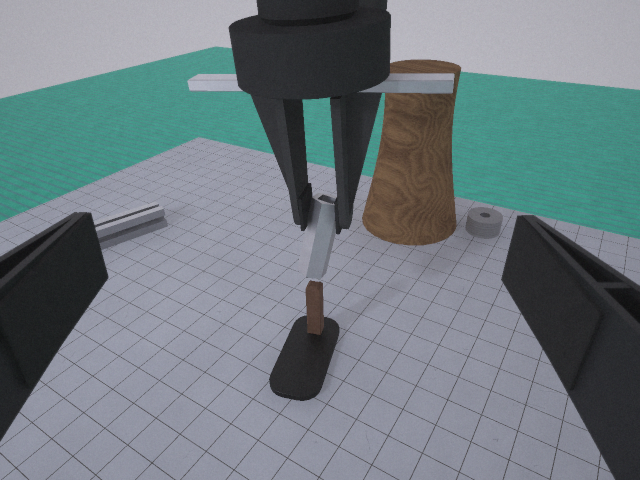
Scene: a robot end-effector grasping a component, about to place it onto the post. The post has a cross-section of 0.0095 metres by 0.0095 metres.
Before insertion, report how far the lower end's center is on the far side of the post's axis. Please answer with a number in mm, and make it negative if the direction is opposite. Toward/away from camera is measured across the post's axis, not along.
-1.6

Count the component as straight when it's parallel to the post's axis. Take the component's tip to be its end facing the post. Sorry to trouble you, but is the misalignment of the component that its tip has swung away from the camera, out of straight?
No

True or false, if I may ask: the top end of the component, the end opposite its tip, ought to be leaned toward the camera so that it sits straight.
True

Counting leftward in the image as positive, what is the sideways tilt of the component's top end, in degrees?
-13.0°

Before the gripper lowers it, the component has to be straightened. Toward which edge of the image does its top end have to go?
Left

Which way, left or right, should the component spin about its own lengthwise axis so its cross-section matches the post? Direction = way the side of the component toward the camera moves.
Right

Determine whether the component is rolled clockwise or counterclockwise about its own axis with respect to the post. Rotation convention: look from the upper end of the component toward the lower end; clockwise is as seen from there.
Clockwise

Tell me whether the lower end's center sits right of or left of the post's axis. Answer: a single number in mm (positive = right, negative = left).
-1.3

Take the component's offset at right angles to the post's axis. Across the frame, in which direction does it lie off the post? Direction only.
left
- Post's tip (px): (314, 283)
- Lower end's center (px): (311, 271)
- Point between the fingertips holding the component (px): (324, 223)
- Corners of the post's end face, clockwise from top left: (310, 279), (321, 281), (318, 288), (306, 286)
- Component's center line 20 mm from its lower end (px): (317, 243)
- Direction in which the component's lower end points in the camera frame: [-0.20, 0.88, 0.43]
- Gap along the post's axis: 11.0 mm
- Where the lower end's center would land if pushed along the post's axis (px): (312, 285)
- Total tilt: 14.3°
